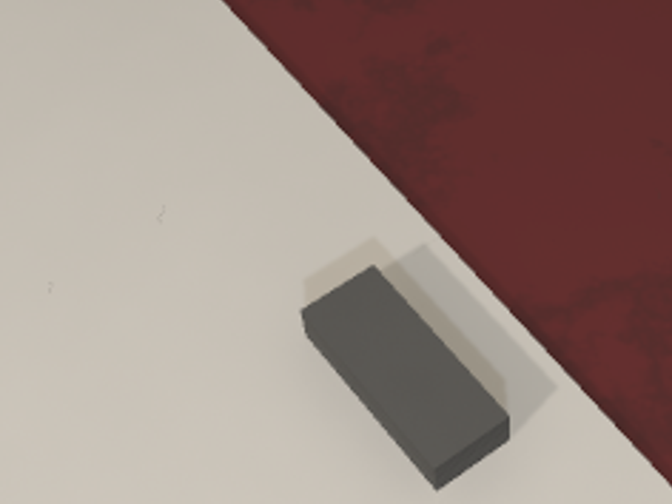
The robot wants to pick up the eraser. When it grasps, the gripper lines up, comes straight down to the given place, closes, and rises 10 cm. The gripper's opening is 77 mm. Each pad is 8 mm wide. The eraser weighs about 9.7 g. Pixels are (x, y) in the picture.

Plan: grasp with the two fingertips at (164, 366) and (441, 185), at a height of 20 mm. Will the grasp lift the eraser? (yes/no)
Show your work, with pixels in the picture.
Way in: clear.
Between the pads: nothing. They close 9 mm short of it.
Answer: no
